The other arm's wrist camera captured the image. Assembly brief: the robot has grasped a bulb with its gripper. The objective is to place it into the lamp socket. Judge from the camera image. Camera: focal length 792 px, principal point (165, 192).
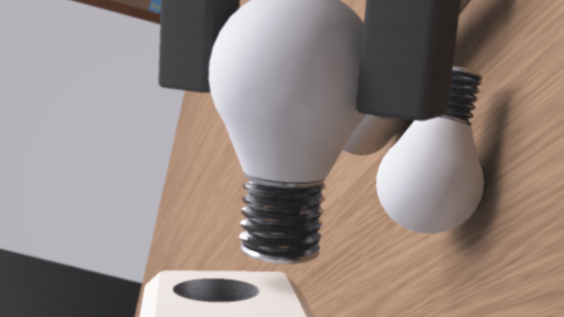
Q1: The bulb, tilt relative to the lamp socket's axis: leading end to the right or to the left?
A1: left

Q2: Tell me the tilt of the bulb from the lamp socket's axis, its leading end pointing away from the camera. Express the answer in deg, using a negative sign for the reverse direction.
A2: 5

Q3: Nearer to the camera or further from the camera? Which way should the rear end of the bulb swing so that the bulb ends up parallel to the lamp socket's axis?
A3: further

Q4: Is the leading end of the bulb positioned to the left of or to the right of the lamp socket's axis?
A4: right

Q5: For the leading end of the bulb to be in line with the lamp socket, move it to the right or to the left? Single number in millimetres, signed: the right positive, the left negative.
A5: -9.0

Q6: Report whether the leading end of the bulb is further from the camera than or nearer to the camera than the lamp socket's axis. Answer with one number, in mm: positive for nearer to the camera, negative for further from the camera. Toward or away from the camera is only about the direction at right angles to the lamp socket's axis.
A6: -5.3

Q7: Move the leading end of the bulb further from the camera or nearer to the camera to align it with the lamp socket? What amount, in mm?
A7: nearer, 5.3 mm

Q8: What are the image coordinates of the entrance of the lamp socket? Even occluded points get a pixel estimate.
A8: (215, 289)

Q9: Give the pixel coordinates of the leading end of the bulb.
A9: (279, 251)

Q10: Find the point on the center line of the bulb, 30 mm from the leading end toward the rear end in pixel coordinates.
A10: (294, 44)

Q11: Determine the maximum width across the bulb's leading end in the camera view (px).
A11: 79 px

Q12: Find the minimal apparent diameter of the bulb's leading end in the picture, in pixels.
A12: 24 px

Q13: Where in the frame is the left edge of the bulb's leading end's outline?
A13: (240, 249)

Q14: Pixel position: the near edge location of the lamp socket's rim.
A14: (213, 302)

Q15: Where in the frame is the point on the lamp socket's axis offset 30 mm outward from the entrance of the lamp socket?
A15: (219, 77)

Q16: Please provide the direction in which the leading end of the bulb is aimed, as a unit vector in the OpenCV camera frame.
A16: [-0.04, 0.97, 0.25]

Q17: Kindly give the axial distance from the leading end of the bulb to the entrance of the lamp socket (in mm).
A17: 4.5 mm

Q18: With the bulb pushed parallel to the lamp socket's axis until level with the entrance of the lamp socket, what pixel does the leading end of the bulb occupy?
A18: (278, 281)
